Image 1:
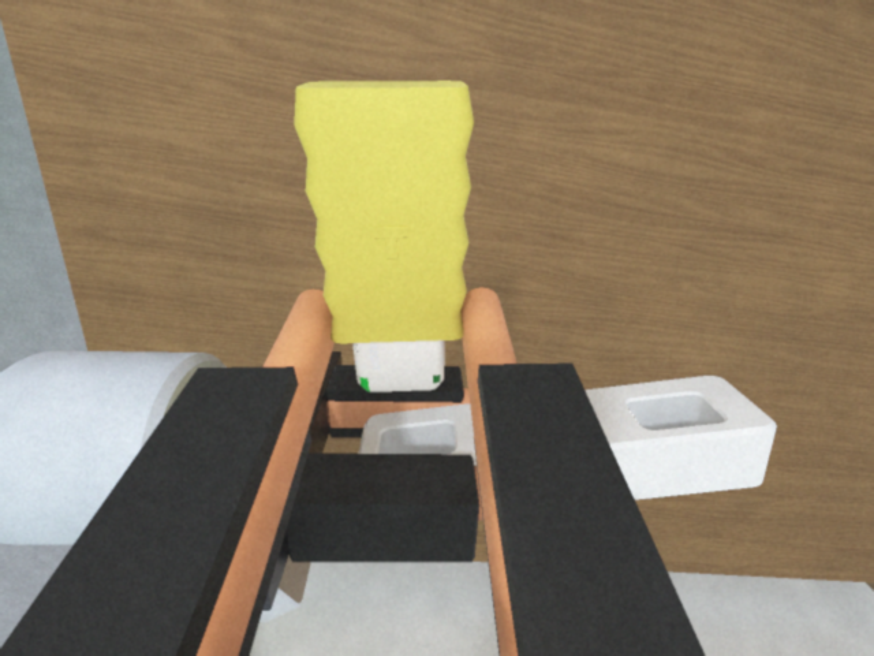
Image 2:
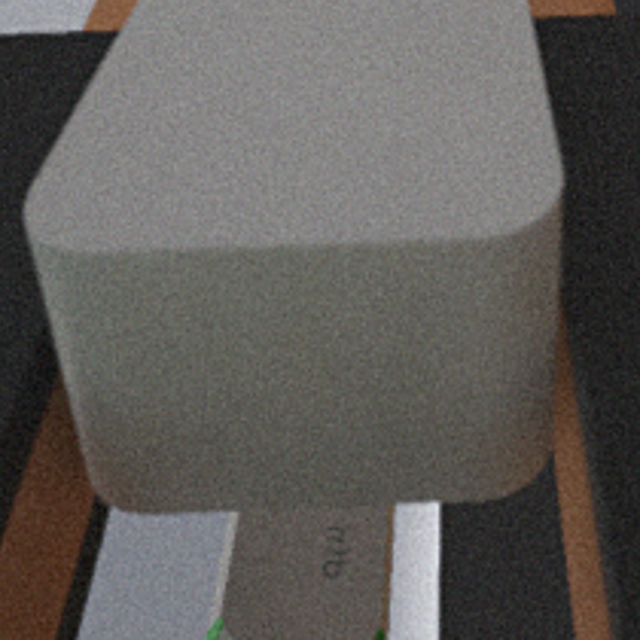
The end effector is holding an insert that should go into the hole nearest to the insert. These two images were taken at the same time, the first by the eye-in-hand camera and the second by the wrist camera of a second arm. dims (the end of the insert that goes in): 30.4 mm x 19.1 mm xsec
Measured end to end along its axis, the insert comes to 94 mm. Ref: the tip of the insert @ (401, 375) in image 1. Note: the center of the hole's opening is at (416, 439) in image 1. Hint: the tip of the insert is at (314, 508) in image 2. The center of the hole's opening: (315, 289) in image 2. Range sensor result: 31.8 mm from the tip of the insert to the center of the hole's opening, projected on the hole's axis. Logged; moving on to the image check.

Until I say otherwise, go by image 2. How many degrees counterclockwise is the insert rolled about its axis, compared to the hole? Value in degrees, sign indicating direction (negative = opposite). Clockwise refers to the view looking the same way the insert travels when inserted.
1
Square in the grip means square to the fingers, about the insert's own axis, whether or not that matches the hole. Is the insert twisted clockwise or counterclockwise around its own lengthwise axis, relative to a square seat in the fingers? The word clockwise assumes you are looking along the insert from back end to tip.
Counterclockwise
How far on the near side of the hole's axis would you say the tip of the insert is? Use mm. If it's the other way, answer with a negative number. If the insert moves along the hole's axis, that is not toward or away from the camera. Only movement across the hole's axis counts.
0
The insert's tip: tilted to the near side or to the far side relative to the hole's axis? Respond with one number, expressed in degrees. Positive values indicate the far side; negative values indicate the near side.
-9
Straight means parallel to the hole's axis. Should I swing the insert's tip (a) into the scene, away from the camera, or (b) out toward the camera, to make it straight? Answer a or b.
a
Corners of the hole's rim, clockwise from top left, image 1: (381, 428), (453, 420), (455, 451), (376, 460)
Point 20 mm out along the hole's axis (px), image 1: (409, 398)
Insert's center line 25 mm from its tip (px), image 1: (398, 318)
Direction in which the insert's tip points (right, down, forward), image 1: [0.00, 0.83, 0.56]
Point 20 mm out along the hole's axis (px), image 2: (329, 429)
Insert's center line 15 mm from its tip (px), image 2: (305, 576)
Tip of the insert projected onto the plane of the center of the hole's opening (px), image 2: (290, 296)
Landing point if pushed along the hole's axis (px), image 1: (414, 443)
